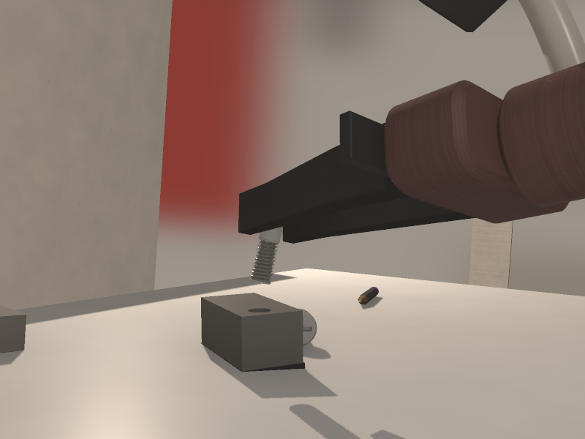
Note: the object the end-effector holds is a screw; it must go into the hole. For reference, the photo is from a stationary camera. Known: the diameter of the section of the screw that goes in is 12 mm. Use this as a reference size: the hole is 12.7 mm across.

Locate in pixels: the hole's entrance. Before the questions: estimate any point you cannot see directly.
(259, 310)

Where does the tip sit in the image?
(260, 282)

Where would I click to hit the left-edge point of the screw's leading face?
(249, 279)

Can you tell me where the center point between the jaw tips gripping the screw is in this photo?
(267, 219)

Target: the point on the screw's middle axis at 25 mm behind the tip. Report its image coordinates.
(269, 237)

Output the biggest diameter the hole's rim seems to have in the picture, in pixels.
23 px

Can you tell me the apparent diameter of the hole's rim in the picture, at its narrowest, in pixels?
4 px

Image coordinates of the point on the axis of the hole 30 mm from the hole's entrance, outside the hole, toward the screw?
(258, 255)

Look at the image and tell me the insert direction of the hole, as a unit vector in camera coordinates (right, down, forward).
[0.01, 1.00, 0.05]

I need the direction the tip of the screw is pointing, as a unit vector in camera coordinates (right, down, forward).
[-0.21, 0.98, -0.01]

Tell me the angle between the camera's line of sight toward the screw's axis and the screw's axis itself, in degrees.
84.8 degrees

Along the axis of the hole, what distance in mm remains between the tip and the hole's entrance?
15.6 mm

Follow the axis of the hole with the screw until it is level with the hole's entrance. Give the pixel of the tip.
(260, 310)

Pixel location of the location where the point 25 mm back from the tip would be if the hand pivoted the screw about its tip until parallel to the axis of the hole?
(259, 236)

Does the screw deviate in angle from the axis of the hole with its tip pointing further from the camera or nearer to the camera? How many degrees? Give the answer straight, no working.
Nearer, 2.8 degrees

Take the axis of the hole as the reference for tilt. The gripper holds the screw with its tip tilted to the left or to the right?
The tip is tilted to the left.

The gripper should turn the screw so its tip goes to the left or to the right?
So the tip goes to the right.

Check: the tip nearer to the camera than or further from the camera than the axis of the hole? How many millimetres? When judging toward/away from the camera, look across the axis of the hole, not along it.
Unclear from this view: probably between 3.0 mm nearer and 10.0 mm further. A closer look or another angle would help.

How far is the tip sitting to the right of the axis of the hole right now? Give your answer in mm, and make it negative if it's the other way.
0.5

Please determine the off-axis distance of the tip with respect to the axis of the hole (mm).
0.8 mm
